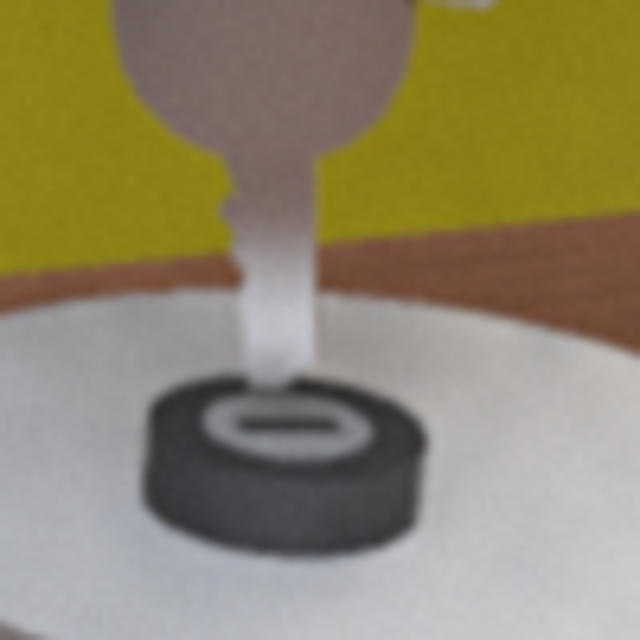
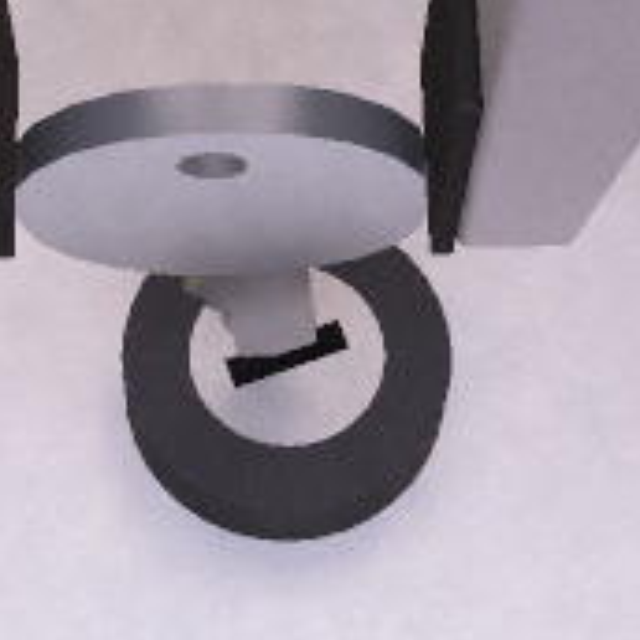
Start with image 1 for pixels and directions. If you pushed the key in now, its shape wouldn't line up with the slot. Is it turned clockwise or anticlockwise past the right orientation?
It's turned clockwise past it.
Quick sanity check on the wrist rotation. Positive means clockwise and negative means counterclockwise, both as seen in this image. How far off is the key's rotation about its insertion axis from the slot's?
20°
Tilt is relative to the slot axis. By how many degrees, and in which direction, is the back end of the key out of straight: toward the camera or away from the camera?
5°, toward the camera
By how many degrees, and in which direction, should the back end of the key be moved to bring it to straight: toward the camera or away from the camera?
5°, away from the camera
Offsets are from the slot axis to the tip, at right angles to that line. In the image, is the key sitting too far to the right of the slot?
No
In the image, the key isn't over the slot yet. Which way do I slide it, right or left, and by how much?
Right, 2 mm
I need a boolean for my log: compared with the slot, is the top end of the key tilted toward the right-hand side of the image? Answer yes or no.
no
